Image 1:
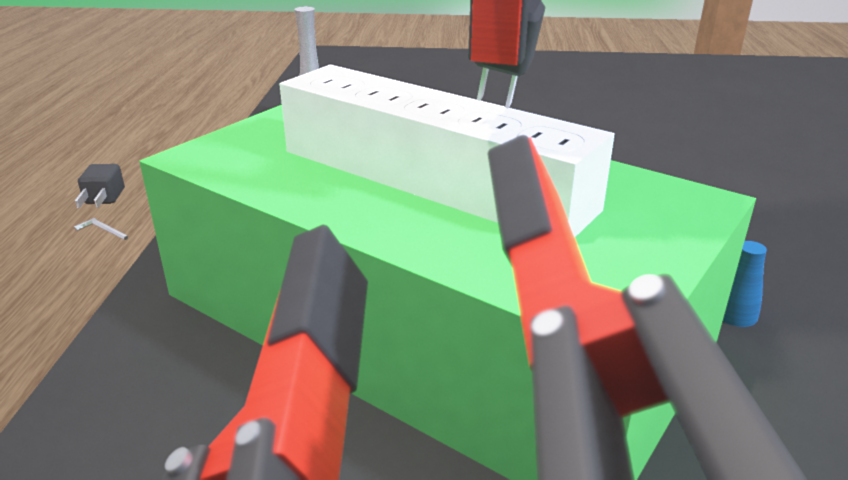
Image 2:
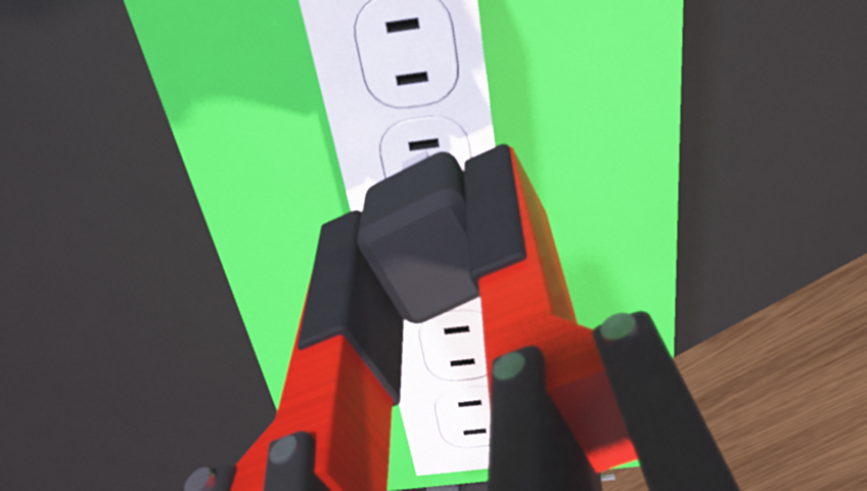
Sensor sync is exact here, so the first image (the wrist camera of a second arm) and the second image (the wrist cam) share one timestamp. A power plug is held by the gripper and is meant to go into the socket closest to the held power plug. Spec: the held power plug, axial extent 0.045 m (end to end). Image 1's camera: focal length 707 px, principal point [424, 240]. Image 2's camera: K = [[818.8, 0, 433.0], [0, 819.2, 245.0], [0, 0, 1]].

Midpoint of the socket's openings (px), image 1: [489, 122]
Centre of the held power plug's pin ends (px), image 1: [494, 102]
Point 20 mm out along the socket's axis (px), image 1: [491, 78]
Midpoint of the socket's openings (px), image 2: [427, 167]
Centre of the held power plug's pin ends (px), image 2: [428, 181]
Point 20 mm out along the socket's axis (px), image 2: [427, 211]
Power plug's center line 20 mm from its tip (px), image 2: [429, 213]
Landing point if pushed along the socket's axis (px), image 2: [428, 159]
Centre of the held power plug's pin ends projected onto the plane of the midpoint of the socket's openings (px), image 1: [492, 124]
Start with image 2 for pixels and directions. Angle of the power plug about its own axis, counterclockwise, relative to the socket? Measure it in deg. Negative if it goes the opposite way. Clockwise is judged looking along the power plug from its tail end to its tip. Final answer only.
19
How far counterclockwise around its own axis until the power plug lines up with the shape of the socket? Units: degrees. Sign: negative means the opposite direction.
-19
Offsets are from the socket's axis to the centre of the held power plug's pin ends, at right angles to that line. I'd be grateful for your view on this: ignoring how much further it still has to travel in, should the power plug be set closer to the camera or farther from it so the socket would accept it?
farther
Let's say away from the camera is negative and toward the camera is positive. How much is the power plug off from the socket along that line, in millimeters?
+2.1 mm
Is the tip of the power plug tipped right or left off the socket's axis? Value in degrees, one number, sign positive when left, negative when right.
1
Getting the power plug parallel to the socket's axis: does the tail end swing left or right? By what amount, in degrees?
1° left
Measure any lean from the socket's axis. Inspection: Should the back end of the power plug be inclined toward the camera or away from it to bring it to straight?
The back end should be inclined 11° away from the camera.
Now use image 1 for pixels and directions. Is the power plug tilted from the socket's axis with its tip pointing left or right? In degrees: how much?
8° left
